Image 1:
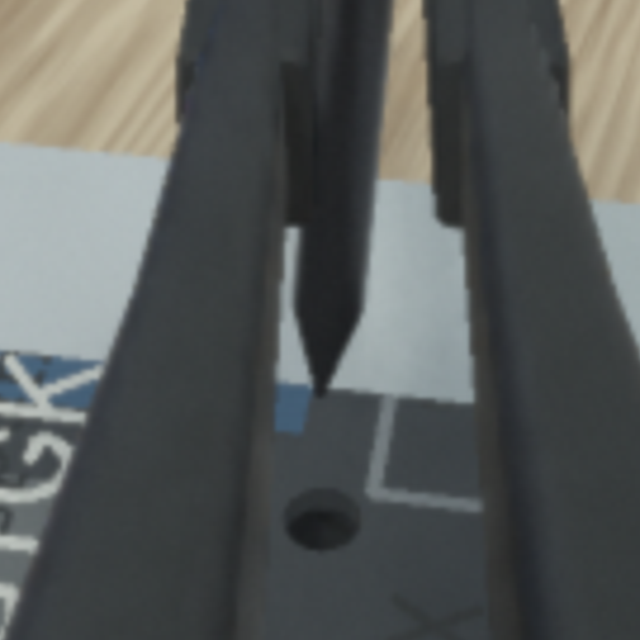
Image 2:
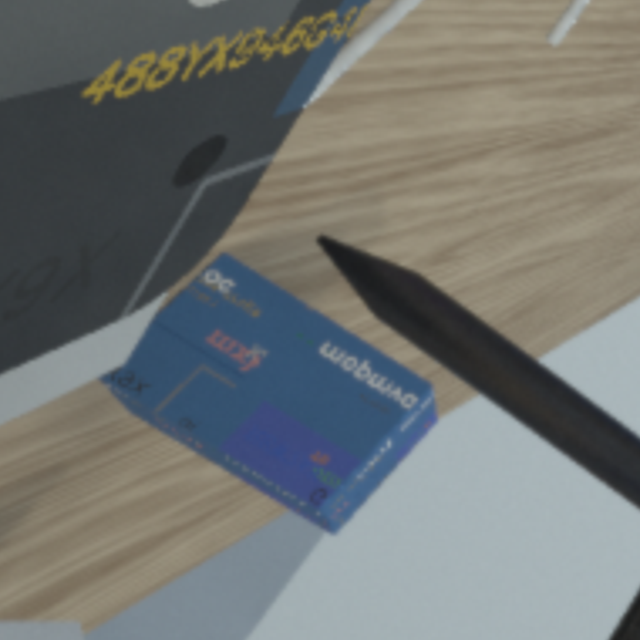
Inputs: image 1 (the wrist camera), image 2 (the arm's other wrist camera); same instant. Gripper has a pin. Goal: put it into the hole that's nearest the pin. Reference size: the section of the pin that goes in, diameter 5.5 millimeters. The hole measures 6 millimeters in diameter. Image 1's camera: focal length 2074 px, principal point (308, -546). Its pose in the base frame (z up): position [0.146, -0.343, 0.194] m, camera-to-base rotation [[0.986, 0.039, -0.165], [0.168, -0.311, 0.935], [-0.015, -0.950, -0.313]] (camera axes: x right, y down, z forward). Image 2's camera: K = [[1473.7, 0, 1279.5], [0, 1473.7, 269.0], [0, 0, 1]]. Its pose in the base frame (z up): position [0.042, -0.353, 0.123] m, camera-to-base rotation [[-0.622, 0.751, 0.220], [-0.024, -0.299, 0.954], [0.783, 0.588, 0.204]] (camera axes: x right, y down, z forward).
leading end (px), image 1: (319, 394)
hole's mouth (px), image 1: (322, 518)
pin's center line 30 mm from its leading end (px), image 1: (351, 45)
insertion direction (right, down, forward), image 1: [0.02, 0.95, 0.31]
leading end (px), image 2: (318, 237)
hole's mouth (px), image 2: (200, 161)
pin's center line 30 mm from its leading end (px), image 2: (591, 437)
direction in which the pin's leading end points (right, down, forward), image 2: [-0.73, -0.64, -0.24]
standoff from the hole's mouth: 11.7 mm
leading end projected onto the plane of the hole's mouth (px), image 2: (200, 160)
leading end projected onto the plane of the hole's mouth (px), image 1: (321, 518)
